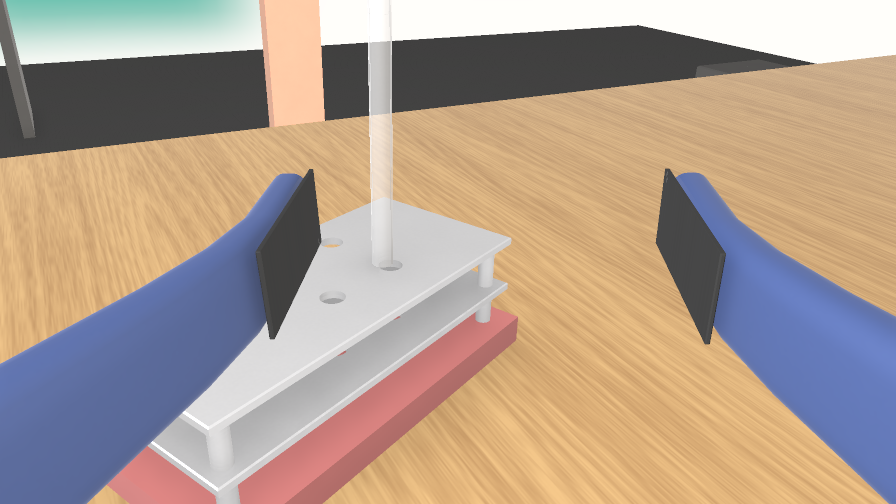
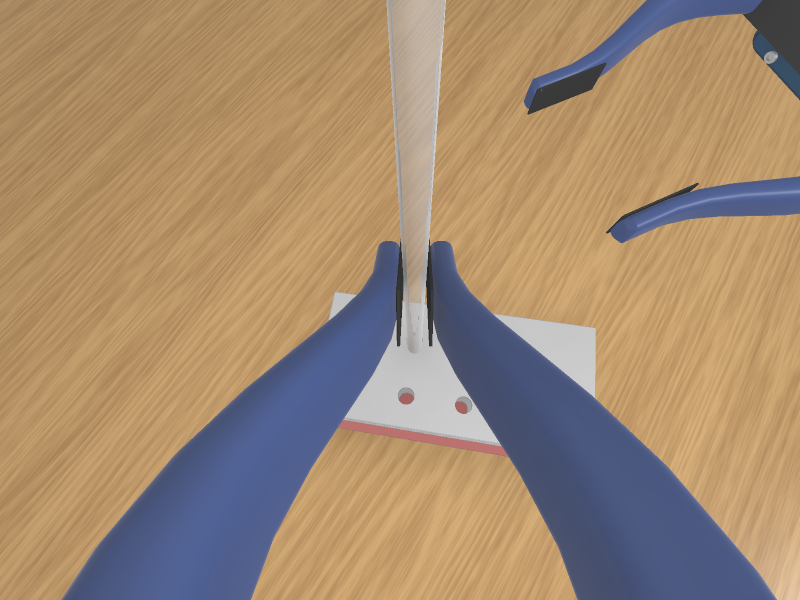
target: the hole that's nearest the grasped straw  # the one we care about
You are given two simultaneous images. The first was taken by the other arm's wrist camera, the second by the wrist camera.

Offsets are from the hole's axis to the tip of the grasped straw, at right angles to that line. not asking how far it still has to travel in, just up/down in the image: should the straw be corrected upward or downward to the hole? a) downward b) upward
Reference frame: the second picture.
b
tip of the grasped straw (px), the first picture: [382, 262]
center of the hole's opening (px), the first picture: [390, 265]
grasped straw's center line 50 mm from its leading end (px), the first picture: [380, 92]
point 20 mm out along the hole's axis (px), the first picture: [390, 201]
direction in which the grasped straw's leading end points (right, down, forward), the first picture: [-0.03, 0.89, 0.45]
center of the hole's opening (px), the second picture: [414, 340]
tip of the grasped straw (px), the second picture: [414, 346]
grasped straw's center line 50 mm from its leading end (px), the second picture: [414, 311]
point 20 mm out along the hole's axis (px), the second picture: [414, 328]
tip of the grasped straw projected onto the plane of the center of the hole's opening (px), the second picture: [414, 346]
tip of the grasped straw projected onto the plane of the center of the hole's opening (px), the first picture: [382, 263]
